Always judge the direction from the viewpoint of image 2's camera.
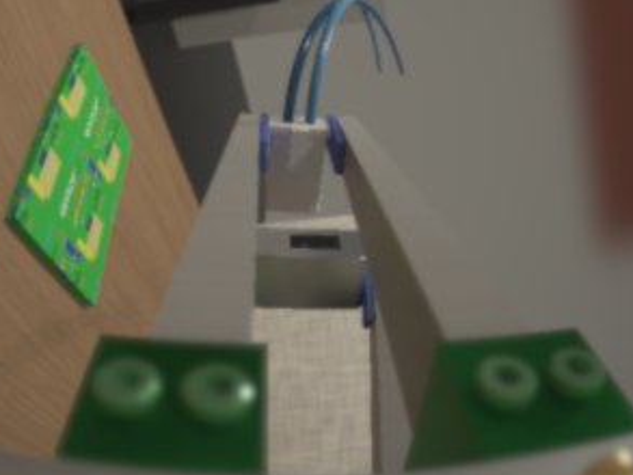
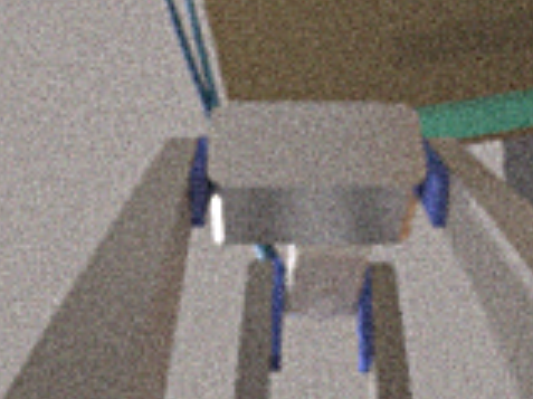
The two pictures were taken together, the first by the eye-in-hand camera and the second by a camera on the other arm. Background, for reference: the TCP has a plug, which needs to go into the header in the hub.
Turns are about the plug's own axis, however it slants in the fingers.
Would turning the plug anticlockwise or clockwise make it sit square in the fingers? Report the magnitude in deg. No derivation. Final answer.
0 deg
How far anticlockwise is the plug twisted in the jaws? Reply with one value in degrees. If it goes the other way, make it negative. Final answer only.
0
